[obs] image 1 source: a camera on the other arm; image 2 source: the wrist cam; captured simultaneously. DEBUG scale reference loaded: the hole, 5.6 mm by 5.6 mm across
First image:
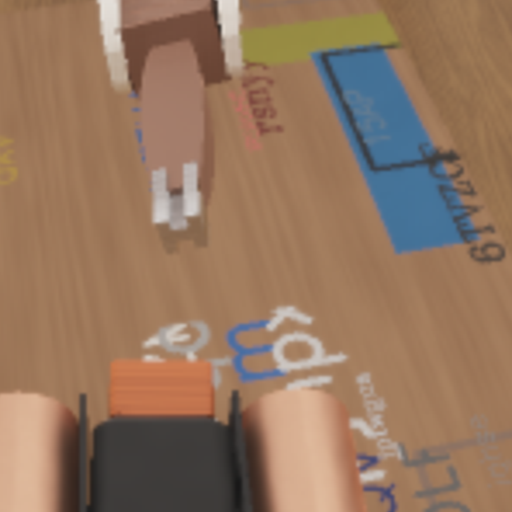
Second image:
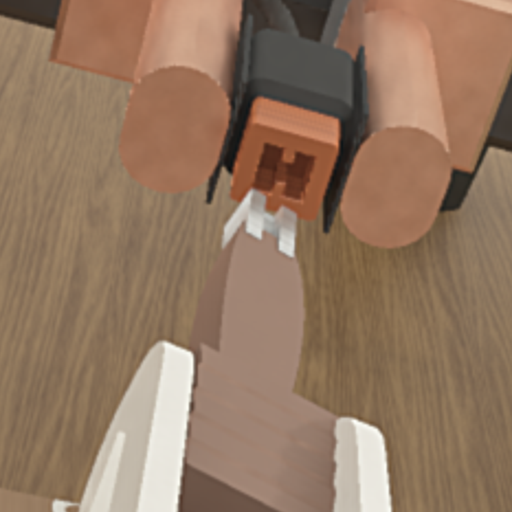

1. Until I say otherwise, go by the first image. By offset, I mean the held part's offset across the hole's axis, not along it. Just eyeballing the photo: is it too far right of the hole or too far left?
It's too far right.
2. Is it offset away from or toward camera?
Toward
